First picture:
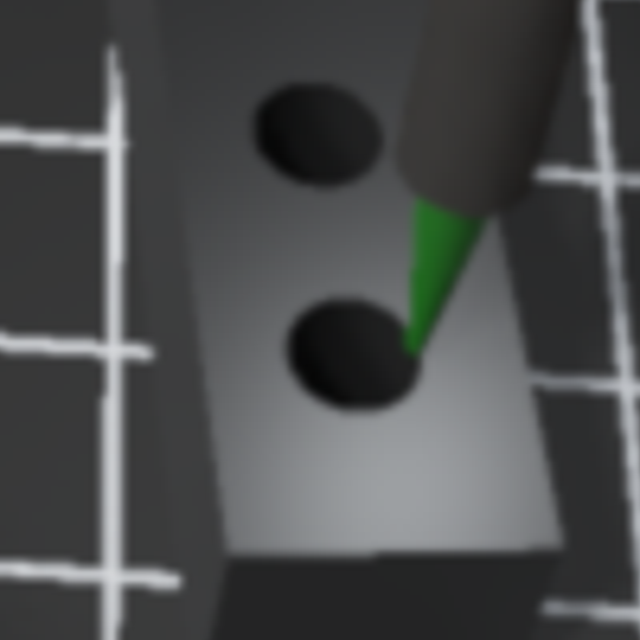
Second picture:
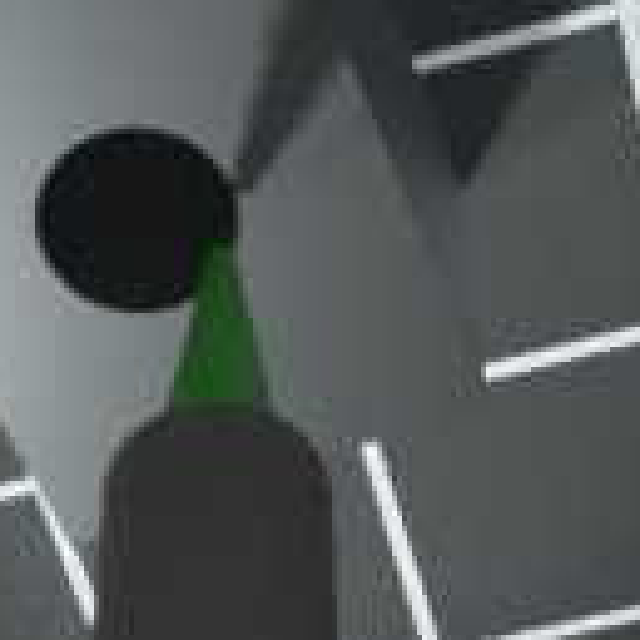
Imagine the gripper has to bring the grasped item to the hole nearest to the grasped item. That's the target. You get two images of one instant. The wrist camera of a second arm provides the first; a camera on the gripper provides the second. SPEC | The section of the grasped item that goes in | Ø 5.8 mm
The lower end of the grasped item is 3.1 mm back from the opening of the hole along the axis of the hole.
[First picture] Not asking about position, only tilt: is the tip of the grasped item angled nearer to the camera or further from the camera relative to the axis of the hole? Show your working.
If it were straight, the grasped item would be seen about 35° from end-on
It's seen about 37° from end-on
Its tail end leans 37 - 35 = 2° further from the camera, so its tip points nearer to the camera
So: Nearer

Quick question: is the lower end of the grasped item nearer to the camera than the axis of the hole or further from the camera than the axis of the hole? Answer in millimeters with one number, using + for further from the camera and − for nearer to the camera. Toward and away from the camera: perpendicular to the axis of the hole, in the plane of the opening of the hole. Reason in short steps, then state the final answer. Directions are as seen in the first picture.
The first picture: tip at (415, 347), hole at (353, 354)
The second picture: tip at (222, 258), hole at (137, 222)
Let g be the gap along the axis, d the offset away from the first picture's camera, and s the offset to the right in the first picture
s ≈ 3.9 mm
In the first picture it looks 1.5 mm out along the axis: 0.57 g + 0.82 d - 0.01 s = 1.5
In the second picture it looks 1.3 mm out along the axis: 0.49 g - 0.87 d - 0.1 s = 1.3
Solving: g = 3.0 mm, d = -0.2 mm
So: -0.2
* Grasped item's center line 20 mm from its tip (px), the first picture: (464, 161)
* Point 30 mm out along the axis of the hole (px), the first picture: (420, 85)
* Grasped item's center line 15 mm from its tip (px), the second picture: (218, 433)
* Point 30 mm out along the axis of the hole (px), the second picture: (113, 622)
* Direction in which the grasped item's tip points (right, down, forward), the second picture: [0.02, -0.65, 0.76]
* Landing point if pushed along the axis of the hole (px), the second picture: (222, 223)
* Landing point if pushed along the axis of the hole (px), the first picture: (408, 373)

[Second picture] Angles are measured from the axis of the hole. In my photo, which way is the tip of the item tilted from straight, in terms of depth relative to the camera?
Away from the camera

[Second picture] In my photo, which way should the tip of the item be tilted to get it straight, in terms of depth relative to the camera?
Toward the camera
